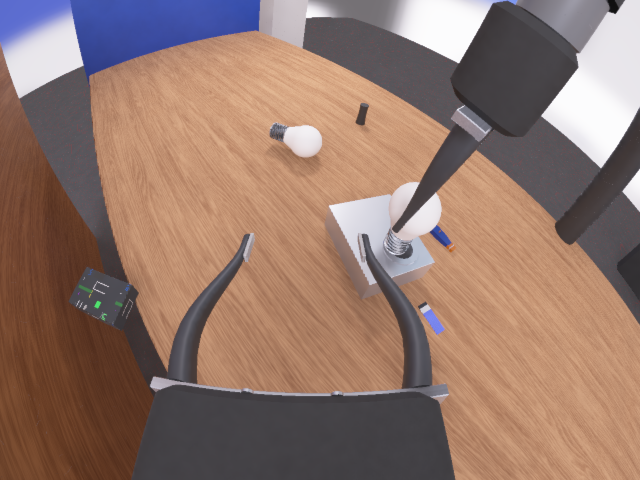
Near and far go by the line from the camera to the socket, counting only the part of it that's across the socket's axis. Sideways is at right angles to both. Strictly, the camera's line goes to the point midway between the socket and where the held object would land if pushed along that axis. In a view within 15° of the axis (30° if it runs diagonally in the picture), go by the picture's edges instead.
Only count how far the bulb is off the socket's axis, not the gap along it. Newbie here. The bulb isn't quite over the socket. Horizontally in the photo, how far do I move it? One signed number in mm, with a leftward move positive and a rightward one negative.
-7.1 mm
